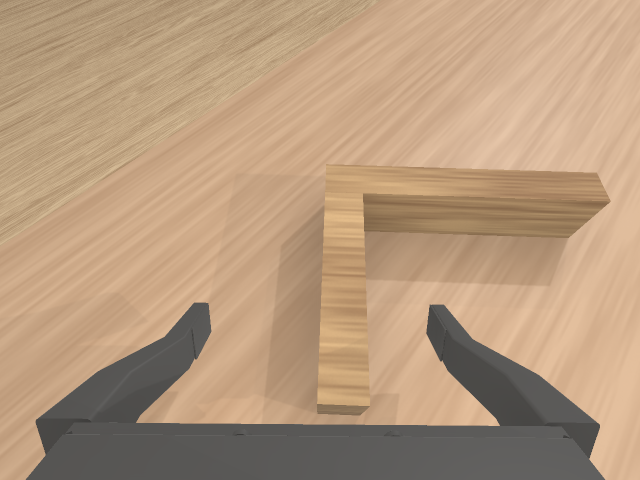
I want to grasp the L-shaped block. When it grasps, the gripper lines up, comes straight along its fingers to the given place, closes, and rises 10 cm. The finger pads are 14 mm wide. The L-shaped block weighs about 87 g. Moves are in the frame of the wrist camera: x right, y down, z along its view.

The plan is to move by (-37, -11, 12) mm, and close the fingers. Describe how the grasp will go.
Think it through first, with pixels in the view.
Open fingertips: (136, 286) and (337, 288)
Their height above the table: 22 mm
Way in: a finger hits the L-shaped block at (354, 334).
Answer: A finger hits the L-shaped block on the way in.
